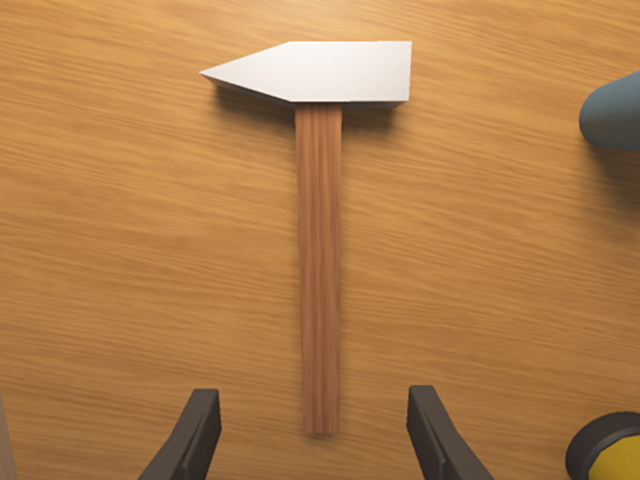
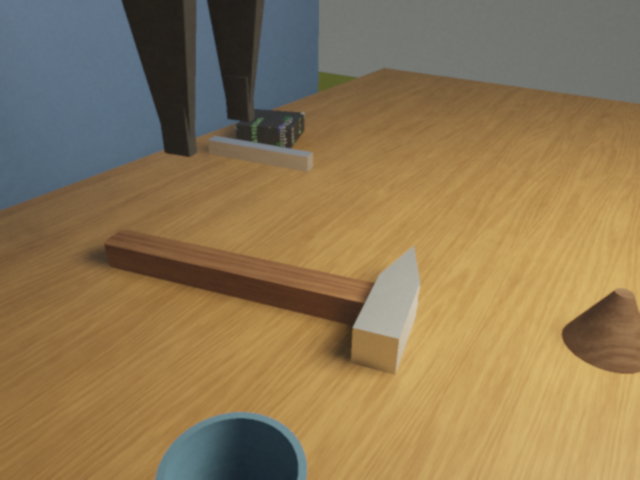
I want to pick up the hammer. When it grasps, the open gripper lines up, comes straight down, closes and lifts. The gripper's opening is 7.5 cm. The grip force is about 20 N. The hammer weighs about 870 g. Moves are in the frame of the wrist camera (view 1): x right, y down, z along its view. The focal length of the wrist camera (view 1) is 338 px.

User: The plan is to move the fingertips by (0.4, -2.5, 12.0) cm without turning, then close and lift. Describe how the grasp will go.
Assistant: It swings in the fingers, since they grip too far from its center of mass.

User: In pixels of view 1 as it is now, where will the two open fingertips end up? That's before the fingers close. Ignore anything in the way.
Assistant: (272, 297) and (371, 296)

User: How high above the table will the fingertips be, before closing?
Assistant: 0.9 cm

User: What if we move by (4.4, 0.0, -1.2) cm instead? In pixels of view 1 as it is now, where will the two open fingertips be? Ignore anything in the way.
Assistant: (332, 426) and (535, 423)

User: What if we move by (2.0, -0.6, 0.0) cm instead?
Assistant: (269, 396) and (455, 393)

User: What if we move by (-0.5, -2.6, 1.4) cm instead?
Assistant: (217, 336) and (386, 334)

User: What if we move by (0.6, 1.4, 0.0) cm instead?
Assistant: (236, 445) and (422, 441)
